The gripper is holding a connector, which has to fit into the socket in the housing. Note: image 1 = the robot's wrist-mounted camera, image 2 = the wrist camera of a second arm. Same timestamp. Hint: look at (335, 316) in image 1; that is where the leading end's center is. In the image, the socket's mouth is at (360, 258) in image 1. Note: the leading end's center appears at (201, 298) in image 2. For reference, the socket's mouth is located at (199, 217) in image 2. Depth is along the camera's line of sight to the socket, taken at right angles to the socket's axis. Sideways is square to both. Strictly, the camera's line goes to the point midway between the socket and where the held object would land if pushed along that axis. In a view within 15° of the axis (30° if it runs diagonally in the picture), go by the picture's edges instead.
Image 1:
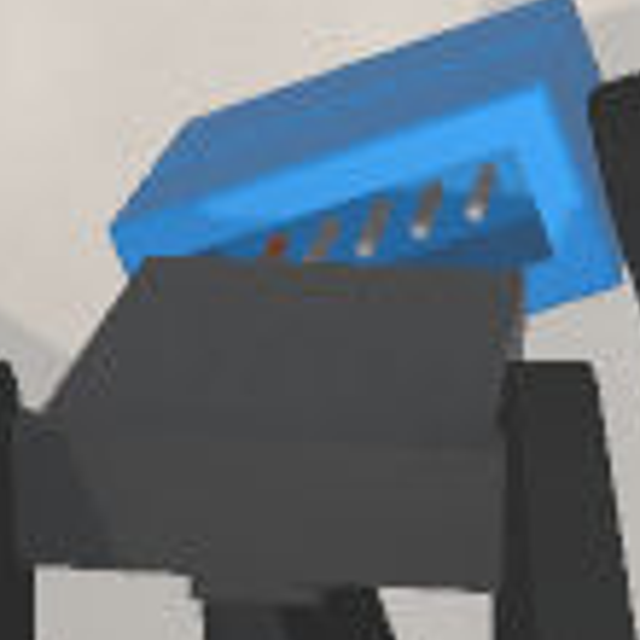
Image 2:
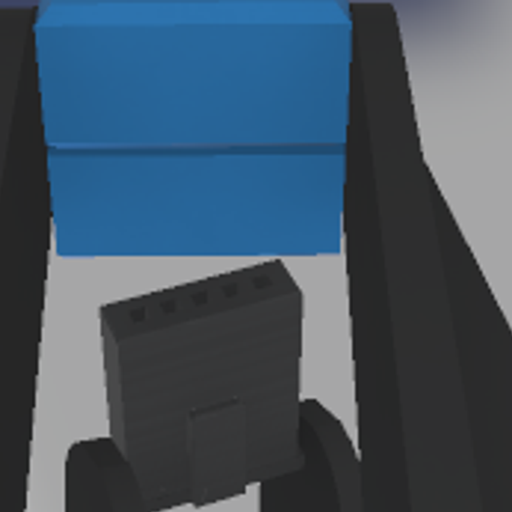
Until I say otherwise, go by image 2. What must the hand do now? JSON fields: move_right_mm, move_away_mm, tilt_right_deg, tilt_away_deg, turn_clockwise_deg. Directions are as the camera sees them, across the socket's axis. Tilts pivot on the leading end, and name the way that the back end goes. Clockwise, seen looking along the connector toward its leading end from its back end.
{"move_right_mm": 0.0, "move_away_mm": 0.0, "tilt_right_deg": 0, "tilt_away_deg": 0, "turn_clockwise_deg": -21}
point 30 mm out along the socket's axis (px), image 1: (268, 474)
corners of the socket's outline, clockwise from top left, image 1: (169, 260), (513, 144), (556, 257), (214, 368)
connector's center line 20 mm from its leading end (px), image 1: (269, 469)
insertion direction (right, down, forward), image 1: [0.14, -0.41, 0.90]
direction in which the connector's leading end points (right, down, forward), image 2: [-0.02, -0.81, -0.58]
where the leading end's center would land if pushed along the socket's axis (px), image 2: (199, 216)
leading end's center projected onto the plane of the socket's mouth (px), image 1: (360, 257)
